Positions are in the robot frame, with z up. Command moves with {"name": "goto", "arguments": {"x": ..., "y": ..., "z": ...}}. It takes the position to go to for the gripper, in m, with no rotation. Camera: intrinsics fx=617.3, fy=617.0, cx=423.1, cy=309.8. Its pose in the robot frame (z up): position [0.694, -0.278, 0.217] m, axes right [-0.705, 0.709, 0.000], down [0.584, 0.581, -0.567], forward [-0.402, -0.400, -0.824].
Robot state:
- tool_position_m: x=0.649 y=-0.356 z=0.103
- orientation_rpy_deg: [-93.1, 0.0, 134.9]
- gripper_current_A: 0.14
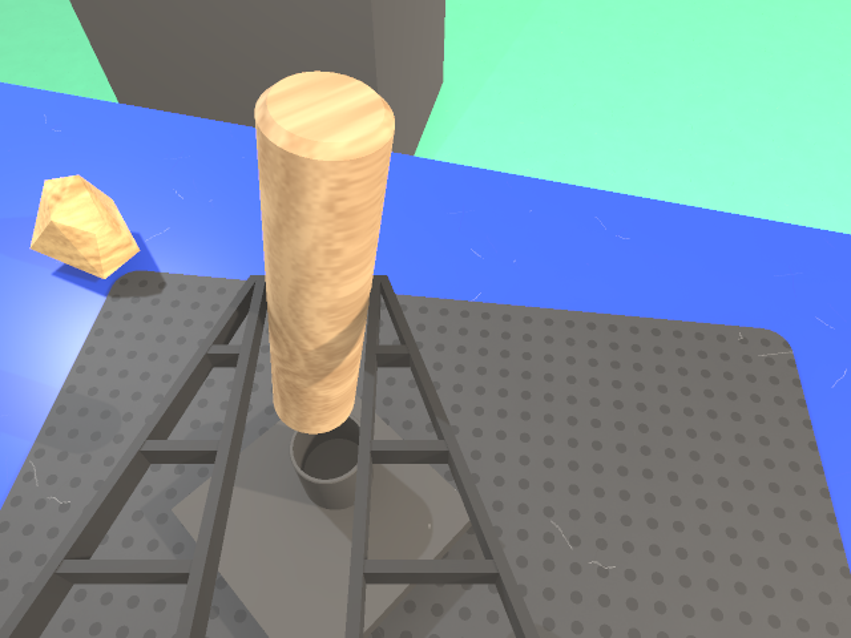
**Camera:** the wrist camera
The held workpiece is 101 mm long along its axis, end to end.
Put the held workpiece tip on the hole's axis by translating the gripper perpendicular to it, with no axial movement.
{"name": "goto", "arguments": {"x": 0.648, "y": -0.358, "z": 0.103}}

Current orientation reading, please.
[-93.1, 0.0, 134.9]

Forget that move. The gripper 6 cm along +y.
{"name": "goto", "arguments": {"x": 0.649, "y": -0.296, "z": 0.103}}
